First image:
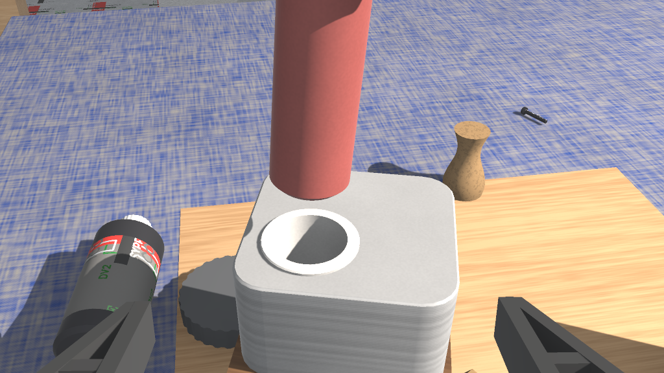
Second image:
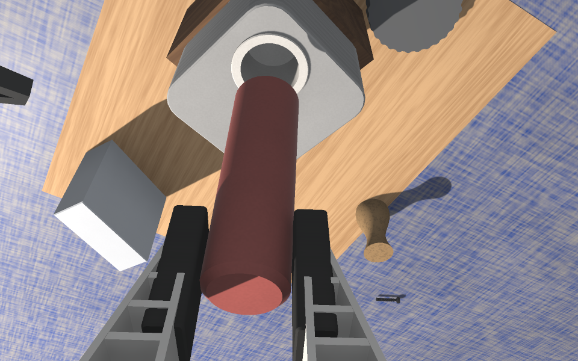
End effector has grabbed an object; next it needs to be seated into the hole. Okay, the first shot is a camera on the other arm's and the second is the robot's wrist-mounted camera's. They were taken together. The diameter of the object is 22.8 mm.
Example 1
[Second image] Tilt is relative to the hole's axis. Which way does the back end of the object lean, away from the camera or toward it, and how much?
Away from the camera, 5 degrees.
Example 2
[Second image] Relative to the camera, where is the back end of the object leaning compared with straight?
Away from the camera
